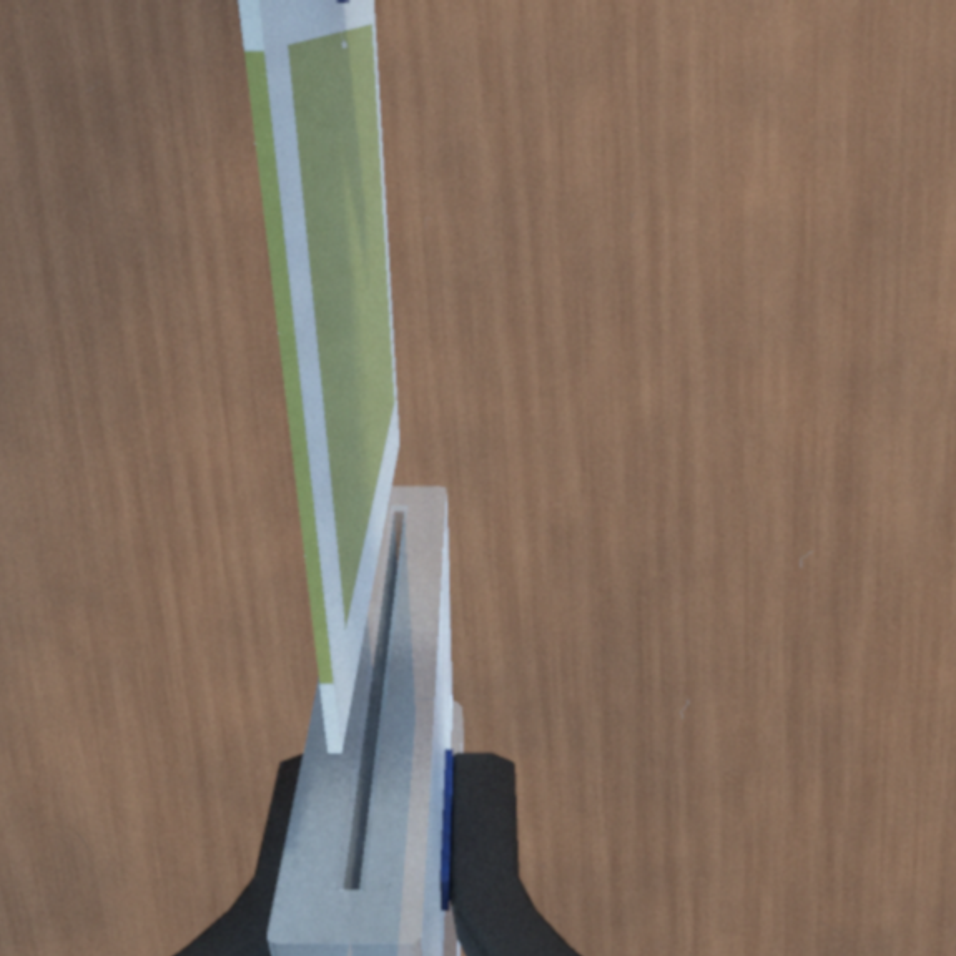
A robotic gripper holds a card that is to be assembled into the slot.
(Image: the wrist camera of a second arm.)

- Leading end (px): [373, 559]
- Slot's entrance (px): [380, 654]
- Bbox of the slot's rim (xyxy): [344, 512, 403, 874]
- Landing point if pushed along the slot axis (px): [380, 654]
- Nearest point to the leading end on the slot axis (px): [372, 559]
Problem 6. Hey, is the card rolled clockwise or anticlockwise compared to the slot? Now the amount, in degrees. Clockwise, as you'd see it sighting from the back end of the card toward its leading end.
0 deg
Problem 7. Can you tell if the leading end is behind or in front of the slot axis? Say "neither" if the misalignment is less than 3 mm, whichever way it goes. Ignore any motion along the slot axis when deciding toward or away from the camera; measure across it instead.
neither
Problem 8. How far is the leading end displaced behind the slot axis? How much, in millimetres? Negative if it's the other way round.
-0.1
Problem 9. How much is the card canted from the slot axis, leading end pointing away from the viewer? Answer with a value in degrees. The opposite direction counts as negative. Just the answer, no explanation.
-5
